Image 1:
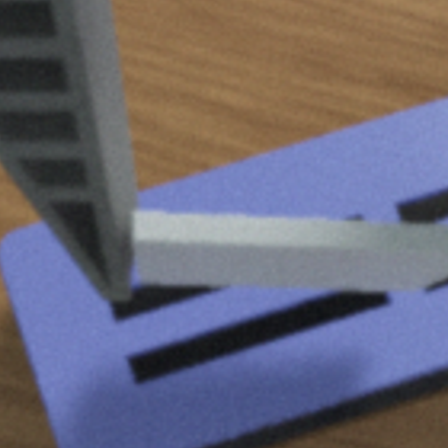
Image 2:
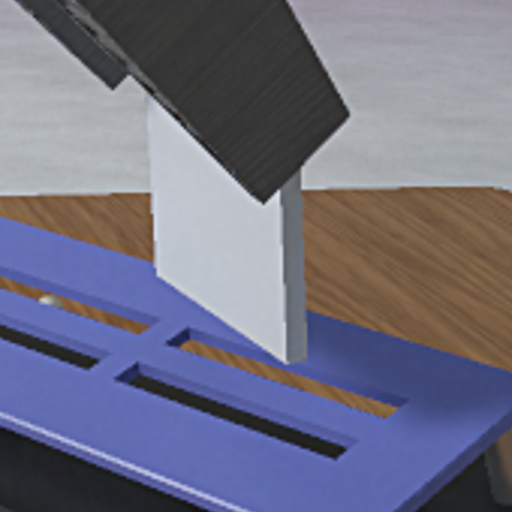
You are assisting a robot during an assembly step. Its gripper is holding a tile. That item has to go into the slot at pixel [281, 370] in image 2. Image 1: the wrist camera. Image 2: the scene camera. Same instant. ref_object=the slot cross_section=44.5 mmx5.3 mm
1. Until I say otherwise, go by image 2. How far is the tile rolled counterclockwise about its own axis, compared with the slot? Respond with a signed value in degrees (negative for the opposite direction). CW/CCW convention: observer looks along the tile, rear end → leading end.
-19
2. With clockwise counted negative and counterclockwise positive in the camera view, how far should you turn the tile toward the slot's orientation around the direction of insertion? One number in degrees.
+19°
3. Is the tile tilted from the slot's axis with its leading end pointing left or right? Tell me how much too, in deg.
left, 9°
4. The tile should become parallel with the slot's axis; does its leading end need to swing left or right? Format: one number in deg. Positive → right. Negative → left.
9
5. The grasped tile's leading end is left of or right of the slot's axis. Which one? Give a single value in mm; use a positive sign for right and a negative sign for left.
-6.0
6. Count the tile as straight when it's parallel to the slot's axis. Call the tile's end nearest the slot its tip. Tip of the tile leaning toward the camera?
Yes
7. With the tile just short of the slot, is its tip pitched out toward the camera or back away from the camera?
Out toward the camera
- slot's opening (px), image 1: (260, 329)
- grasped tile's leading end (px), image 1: (278, 277)
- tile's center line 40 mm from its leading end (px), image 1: (315, 238)
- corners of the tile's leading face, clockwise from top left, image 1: (140, 262), (414, 271), (413, 292), (140, 283)
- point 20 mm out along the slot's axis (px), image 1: (263, 292)
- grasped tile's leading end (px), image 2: (227, 315)
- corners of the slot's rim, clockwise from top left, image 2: (163, 343), (187, 327), (409, 399), (385, 419)
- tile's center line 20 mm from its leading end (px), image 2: (221, 182)
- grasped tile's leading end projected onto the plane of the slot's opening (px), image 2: (241, 378)
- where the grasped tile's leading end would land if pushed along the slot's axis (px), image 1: (276, 297)
